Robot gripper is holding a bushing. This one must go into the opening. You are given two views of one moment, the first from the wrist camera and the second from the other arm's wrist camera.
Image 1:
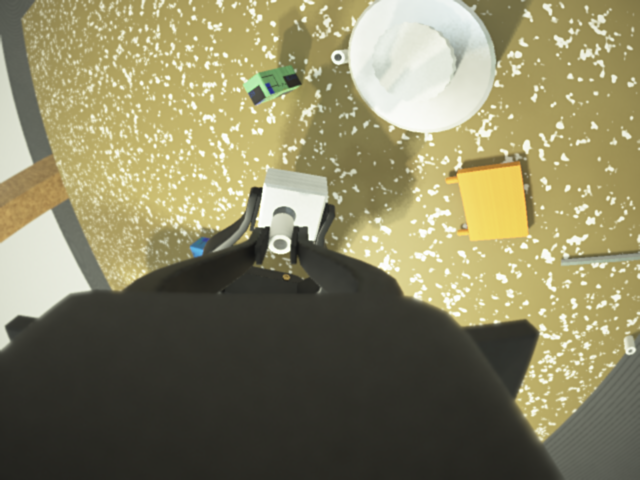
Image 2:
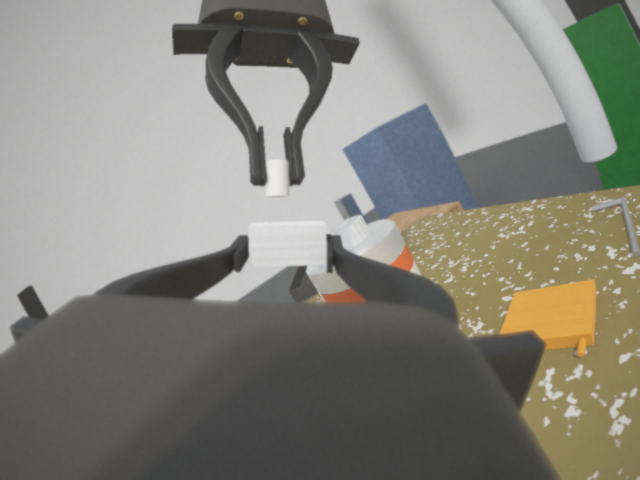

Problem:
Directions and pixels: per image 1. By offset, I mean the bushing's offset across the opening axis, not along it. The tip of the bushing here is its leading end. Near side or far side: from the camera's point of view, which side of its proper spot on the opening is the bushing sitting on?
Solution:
Near side
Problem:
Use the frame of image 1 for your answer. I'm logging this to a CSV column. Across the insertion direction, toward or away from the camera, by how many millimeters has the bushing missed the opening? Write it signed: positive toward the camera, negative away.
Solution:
3.9
